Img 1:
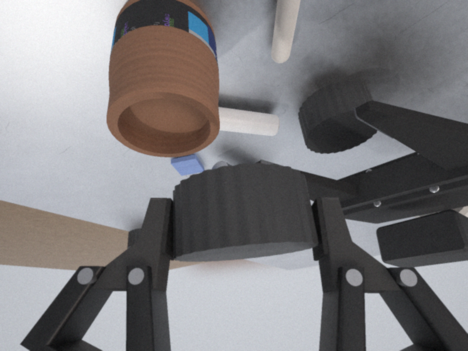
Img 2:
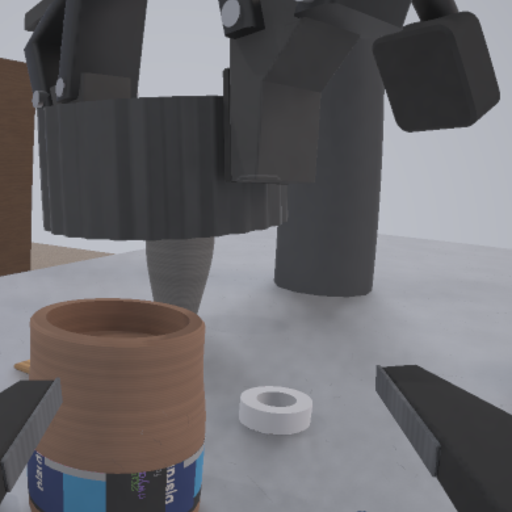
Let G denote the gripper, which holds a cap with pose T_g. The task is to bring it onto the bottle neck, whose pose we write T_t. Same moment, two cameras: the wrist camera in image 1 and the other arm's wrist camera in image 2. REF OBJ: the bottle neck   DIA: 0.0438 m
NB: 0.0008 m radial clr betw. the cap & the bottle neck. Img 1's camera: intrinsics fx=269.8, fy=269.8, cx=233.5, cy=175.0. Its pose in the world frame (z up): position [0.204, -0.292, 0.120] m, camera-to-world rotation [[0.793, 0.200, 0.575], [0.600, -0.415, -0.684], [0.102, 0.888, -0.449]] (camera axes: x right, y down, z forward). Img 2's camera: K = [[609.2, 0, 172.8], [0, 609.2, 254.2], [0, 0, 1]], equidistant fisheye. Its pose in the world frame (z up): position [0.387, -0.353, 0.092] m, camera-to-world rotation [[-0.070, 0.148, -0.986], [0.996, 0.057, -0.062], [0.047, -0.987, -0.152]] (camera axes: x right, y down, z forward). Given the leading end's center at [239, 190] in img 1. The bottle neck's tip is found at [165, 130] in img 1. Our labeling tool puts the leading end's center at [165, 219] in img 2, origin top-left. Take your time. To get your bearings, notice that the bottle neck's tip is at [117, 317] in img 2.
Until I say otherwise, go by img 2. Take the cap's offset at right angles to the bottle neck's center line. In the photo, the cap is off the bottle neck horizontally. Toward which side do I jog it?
The left side
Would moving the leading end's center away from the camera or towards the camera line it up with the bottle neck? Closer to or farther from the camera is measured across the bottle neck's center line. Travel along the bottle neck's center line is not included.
Away
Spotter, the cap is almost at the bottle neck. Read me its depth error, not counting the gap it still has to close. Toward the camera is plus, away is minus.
+25.3 mm
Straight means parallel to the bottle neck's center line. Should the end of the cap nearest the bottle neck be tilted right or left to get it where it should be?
left
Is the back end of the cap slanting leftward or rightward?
It slants leftward.
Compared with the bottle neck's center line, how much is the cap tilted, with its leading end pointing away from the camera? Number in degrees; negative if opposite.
2
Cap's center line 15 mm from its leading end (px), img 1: [243, 230]
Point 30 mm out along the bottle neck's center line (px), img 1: [164, 199]
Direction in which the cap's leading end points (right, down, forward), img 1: [-0.09, -0.93, 0.36]
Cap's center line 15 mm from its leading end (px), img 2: [162, 144]
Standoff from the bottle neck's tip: 27.2 mm
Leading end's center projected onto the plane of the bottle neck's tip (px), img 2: [159, 349]
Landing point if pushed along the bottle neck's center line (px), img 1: [232, 131]
